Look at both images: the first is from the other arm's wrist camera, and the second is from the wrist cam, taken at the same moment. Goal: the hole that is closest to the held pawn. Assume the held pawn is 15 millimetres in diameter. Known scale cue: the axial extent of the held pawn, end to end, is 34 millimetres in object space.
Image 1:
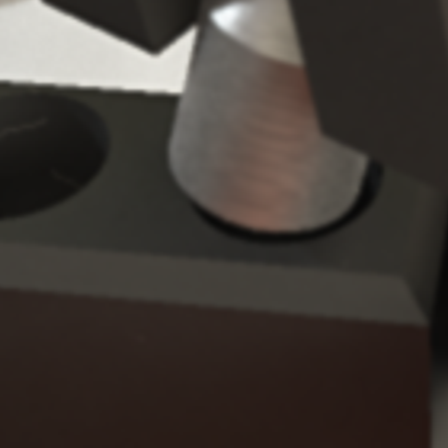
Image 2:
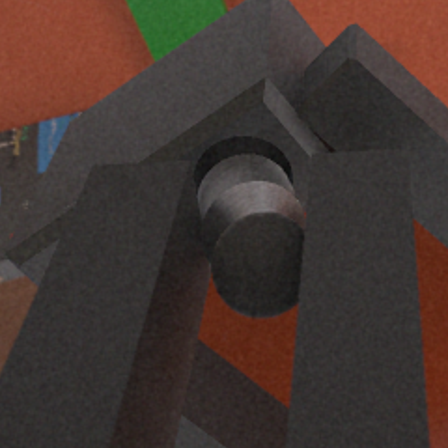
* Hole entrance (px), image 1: [285, 174]
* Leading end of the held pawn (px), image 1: [263, 170]
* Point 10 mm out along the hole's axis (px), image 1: [276, 75]
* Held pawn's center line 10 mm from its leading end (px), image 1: [290, 66]
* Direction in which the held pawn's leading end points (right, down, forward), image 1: [-0.25, 0.84, 0.47]
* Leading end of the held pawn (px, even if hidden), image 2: [244, 198]
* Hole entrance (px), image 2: [243, 179]
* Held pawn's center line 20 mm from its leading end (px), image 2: [257, 243]
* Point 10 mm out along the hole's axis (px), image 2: [239, 214]
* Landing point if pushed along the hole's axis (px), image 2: [245, 191]
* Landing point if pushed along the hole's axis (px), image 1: [265, 190]

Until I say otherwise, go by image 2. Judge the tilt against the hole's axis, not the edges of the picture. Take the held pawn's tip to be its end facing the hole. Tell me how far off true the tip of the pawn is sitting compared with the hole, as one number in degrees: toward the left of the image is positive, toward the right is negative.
7°

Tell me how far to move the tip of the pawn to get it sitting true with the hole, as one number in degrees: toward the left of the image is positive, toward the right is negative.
-7°

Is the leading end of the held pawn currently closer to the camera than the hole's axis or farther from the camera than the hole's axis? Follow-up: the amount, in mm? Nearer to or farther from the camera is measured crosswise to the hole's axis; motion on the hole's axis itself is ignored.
2 mm farther

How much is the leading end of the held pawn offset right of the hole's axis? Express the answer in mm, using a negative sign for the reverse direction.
+1

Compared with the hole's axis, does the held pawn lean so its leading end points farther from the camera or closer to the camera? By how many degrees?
15° farther
